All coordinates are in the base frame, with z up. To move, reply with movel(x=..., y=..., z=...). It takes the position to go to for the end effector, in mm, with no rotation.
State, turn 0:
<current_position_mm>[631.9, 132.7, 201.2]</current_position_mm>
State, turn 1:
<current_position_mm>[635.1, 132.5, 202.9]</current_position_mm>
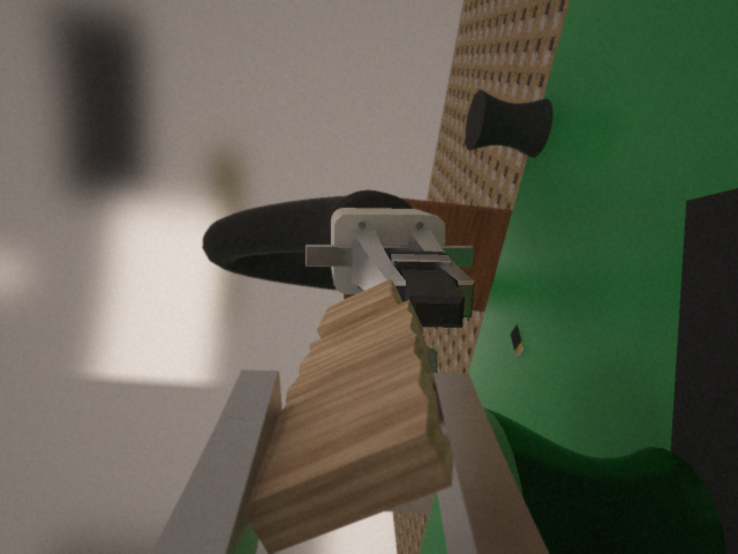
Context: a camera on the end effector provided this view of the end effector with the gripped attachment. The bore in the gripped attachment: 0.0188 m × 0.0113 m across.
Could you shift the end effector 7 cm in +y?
movel(x=635.1, y=202.5, z=202.9)
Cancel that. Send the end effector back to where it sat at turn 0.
movel(x=631.9, y=132.7, z=201.2)
